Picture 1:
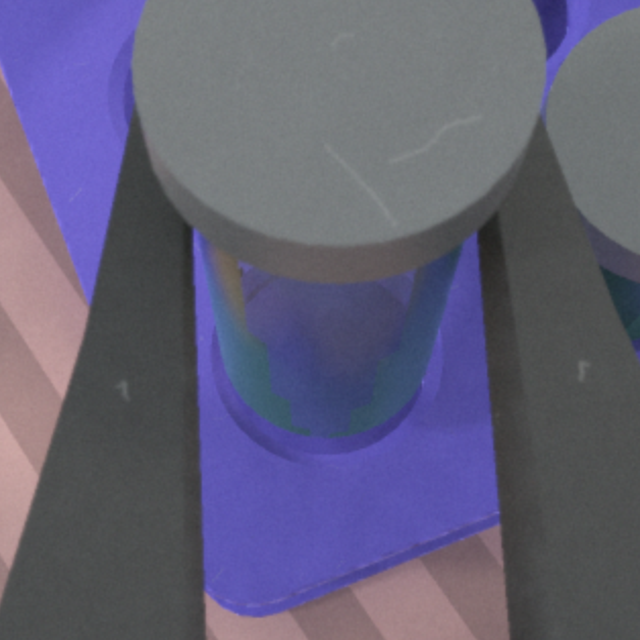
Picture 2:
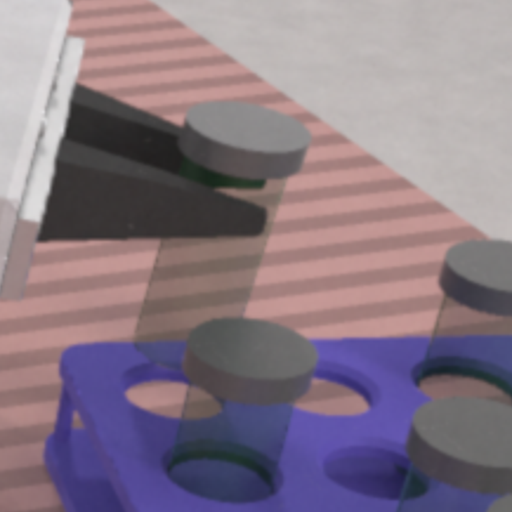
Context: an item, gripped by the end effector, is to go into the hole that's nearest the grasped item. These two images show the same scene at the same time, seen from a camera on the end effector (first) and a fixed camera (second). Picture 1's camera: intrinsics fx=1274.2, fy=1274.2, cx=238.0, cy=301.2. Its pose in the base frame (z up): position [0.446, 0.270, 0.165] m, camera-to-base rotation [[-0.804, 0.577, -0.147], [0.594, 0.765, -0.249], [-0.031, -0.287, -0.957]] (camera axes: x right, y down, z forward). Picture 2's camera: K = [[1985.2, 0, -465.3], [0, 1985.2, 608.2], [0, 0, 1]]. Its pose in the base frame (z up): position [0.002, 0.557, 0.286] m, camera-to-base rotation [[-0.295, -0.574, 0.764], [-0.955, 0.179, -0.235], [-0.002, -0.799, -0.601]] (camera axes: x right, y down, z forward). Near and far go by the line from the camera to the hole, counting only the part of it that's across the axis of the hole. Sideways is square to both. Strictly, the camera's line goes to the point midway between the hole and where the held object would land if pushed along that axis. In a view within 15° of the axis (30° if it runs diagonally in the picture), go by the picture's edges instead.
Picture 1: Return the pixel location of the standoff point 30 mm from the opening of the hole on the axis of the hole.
[335, 286]
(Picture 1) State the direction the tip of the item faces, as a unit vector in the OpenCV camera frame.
[0.05, 0.35, 0.93]
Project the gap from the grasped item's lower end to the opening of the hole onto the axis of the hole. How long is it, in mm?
12 mm
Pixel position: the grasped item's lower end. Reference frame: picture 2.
[180, 350]
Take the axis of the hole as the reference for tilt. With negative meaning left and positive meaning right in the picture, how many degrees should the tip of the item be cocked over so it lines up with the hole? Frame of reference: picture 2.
3.9°
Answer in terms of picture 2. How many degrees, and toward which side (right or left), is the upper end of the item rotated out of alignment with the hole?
3.9° to the right
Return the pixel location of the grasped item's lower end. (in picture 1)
[325, 337]
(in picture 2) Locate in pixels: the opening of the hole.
[176, 389]
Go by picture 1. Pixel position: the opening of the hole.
[326, 351]
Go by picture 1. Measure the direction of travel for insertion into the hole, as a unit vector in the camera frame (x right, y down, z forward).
[0.03, 0.29, 0.96]
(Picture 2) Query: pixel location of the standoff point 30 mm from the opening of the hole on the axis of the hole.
[197, 295]
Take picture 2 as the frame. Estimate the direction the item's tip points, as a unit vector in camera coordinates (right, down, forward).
[-0.07, 0.79, 0.60]
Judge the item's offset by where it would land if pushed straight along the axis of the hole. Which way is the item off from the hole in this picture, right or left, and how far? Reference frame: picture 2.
Left, 1 mm
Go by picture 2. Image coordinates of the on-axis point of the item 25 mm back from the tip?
[204, 271]
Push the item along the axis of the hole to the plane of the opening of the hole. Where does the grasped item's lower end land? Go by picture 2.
[172, 387]
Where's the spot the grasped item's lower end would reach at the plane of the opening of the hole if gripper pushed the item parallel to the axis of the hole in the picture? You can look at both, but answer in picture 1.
[322, 360]
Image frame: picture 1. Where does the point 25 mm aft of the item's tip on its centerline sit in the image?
[328, 262]
